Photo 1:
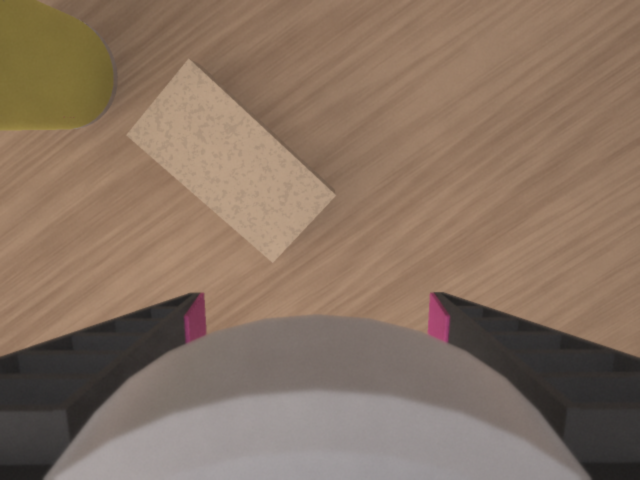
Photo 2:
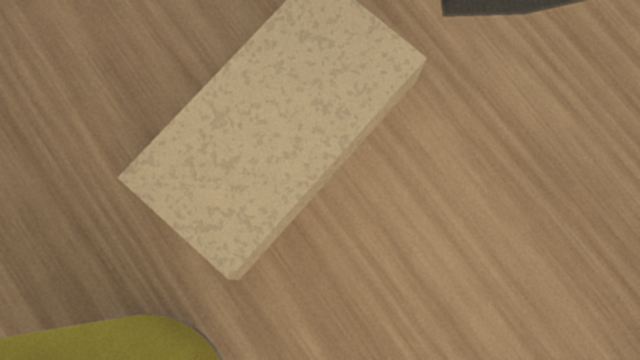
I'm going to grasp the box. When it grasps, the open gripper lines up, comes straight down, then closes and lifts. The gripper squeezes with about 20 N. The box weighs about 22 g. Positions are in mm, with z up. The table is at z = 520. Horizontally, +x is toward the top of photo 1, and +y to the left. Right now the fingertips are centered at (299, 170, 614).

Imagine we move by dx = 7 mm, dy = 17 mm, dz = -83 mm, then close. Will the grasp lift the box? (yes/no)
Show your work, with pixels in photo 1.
Open fingertips: (209, 237) and (358, 237)
Their height above the table: 12 mm
Way in: clear.
The fingers overlap it by 11 mm from their tips.
They meet a corner or a slope.
That's too steep for friction to hold.
Answer: no

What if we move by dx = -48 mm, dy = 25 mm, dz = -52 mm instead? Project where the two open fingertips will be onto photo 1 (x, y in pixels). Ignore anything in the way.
(182, 366) and (343, 366)

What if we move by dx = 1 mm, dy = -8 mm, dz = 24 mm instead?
(213, 342) and (475, 341)

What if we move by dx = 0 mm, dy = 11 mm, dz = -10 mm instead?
(181, 302) and (392, 302)

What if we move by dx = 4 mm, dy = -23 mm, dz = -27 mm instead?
(279, 276) and (472, 276)

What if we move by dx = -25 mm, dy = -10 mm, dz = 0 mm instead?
(237, 380) and (451, 380)

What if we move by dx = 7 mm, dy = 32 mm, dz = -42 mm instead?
(151, 259) and (330, 259)

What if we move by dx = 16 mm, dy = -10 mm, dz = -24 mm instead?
(243, 250) and (441, 249)

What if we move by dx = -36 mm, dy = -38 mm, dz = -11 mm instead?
(318, 390) and (517, 390)
